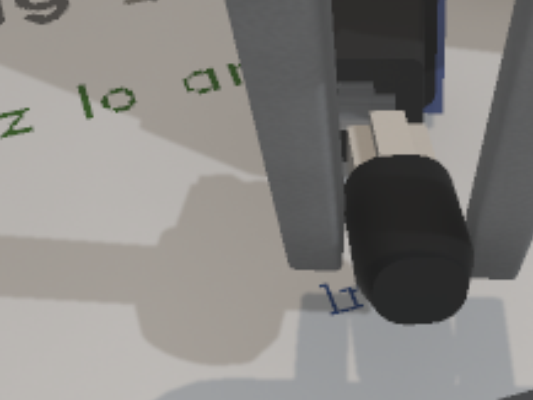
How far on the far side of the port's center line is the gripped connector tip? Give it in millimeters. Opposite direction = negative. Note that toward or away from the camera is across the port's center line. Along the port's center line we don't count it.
-5

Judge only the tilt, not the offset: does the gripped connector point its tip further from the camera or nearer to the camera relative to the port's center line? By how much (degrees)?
Further, 14°

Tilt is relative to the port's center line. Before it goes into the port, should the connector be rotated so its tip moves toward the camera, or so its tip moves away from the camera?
It should be rotated so its tip moves toward the camera.

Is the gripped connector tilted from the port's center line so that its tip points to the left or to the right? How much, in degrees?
Left, 8°

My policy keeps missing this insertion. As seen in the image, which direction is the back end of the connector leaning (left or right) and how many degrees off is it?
Right, 8 degrees

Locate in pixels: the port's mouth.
(357, 112)

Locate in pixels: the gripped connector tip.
(385, 144)

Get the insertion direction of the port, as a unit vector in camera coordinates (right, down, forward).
[0.05, -0.82, 0.57]

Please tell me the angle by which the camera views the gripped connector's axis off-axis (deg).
28°

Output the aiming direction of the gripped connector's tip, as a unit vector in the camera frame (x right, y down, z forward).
[-0.10, -0.66, 0.74]

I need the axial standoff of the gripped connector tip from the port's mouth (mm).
13 mm

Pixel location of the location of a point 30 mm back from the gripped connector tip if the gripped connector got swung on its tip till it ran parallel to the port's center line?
(376, 293)

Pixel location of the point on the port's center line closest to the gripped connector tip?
(352, 168)

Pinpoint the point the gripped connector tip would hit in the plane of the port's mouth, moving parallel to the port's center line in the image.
(389, 88)

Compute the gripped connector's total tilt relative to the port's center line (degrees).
16°

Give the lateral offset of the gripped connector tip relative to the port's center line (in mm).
7 mm
